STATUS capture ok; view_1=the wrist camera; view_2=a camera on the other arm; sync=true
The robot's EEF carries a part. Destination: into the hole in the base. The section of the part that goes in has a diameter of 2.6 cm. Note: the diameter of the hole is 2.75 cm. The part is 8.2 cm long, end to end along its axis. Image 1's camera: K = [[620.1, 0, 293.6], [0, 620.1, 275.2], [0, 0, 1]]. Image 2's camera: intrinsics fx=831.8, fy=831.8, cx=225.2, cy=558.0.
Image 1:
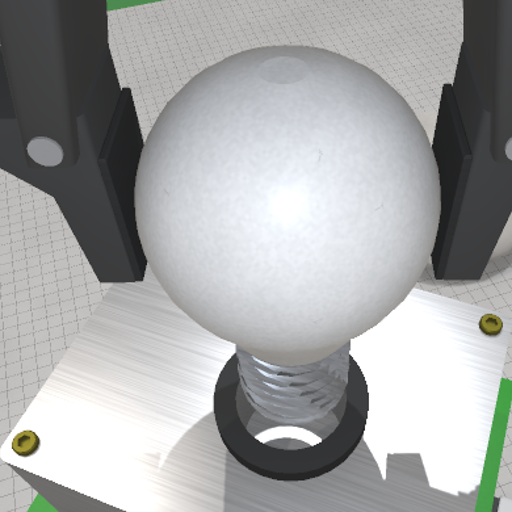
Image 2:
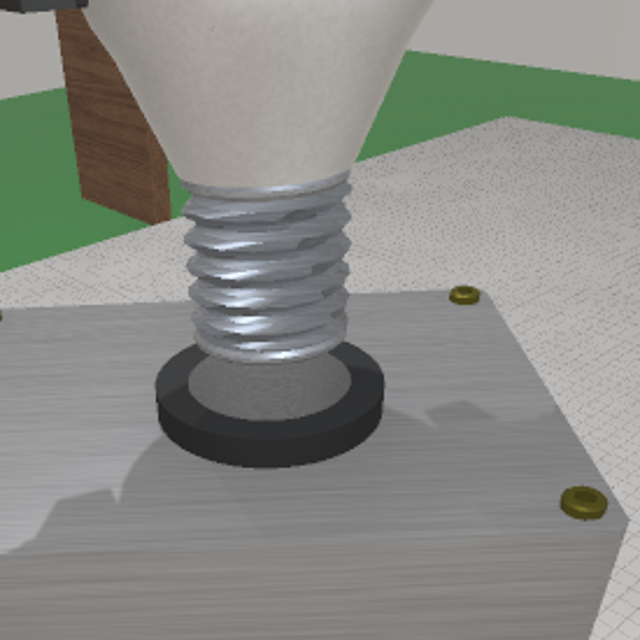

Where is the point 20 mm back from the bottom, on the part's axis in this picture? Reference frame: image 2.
[266, 209]
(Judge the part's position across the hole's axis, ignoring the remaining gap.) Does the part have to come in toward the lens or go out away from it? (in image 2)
in
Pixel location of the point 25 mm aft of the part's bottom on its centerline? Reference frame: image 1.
[291, 315]
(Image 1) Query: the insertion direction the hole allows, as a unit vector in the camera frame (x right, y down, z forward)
[0.02, 0.60, 0.80]
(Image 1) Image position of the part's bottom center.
[294, 378]
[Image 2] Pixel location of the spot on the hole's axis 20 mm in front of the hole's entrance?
[268, 260]
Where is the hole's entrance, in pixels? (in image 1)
[291, 396]
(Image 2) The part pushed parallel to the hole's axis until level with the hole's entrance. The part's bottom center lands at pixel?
[270, 374]
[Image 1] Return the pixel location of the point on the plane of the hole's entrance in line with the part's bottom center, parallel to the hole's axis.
[294, 391]
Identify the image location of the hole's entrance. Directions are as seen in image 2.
[269, 378]
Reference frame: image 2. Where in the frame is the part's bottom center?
[270, 336]
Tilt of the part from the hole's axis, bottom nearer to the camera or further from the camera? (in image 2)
Nearer
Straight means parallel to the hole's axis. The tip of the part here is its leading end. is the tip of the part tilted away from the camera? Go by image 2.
no
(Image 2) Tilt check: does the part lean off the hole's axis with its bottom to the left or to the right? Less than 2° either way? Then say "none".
none
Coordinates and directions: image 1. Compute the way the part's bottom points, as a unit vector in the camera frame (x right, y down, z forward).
[0.02, 0.65, 0.76]
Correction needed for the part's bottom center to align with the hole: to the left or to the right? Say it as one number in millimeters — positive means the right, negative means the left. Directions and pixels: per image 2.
-0.3
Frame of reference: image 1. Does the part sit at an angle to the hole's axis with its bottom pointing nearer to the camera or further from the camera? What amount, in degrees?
Nearer, 4°
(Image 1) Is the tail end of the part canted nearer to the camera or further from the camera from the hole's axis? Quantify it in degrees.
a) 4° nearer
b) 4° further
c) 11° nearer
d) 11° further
b
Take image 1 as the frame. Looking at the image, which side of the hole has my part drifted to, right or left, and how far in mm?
Right, 0.9 mm
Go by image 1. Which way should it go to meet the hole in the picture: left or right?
Left
